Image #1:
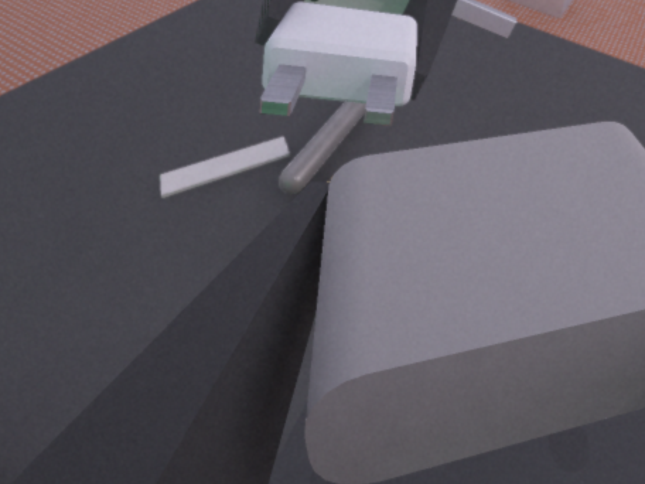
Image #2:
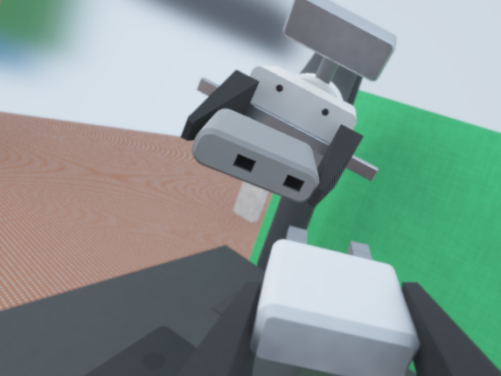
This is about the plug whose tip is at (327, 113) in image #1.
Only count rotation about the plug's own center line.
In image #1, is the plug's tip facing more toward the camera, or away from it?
toward
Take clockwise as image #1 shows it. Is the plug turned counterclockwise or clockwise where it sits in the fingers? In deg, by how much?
counterclockwise, 16 degrees
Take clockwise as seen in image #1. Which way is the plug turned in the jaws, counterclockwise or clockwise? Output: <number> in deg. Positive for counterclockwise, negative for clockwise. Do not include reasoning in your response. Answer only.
16
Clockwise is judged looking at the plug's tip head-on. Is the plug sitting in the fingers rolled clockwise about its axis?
no
